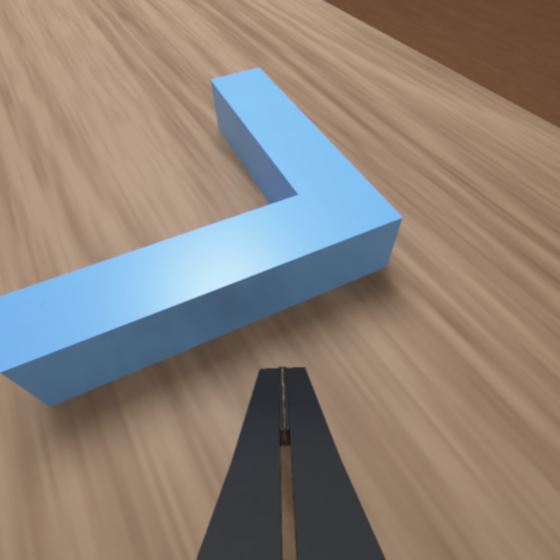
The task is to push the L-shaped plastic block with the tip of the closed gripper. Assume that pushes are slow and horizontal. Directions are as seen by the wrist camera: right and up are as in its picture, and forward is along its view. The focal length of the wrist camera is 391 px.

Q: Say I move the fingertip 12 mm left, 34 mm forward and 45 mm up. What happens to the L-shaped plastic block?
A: It slides along with almost no turn.
